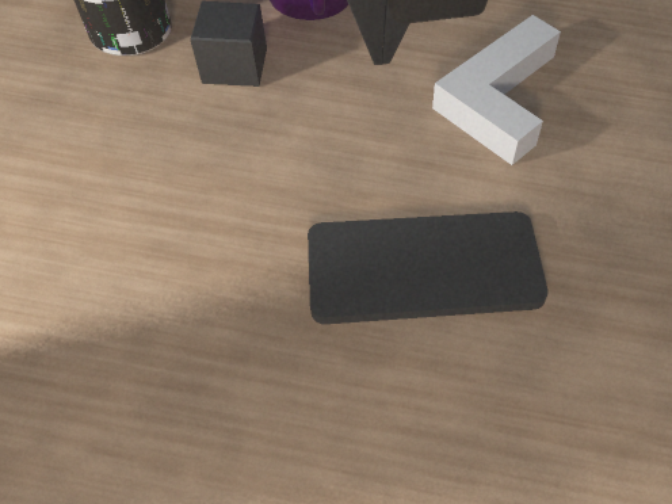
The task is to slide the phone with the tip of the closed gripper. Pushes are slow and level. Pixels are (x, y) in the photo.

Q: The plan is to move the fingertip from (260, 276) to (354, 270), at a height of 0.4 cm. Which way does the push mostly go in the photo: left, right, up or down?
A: right

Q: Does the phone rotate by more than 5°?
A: No
